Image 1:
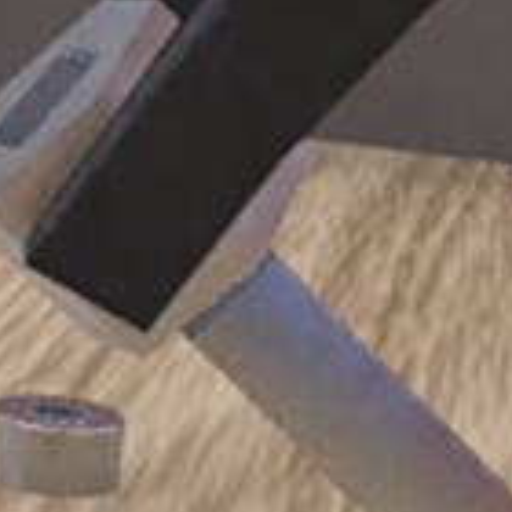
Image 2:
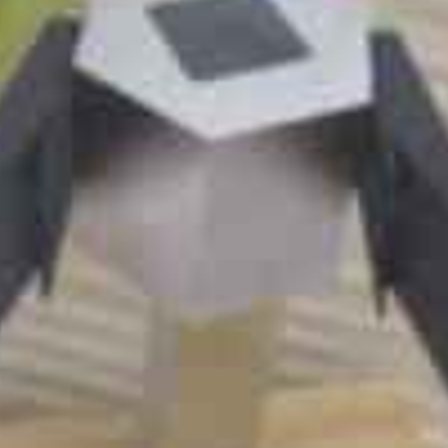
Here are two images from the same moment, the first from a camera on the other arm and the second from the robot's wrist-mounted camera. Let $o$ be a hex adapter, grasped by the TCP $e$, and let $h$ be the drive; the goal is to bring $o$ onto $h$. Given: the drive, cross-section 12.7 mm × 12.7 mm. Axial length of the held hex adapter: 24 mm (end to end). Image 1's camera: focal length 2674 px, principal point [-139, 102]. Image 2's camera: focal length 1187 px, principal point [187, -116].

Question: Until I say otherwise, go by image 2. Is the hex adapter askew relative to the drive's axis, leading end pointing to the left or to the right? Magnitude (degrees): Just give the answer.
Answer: 2 degrees right
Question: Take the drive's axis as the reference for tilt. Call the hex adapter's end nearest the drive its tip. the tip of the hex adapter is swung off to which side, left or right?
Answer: right
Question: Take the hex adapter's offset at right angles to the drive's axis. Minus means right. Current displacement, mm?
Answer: 2.4 mm
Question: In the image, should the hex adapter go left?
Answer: No
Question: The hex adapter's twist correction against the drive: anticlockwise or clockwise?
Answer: The twist correction is clockwise.
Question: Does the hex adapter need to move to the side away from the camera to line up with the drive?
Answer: Yes
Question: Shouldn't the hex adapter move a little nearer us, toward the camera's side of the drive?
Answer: No
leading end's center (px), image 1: [203, 250]
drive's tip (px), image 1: [220, 284]
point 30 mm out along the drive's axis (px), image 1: [21, 85]
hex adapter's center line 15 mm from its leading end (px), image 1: [101, 153]
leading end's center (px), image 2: [209, 208]
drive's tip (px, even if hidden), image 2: [228, 229]
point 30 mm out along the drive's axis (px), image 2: [265, 11]
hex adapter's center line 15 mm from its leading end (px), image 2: [220, 99]
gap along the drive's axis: 4.9 mm
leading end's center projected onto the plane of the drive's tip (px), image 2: [204, 241]
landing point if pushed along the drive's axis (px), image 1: [236, 282]
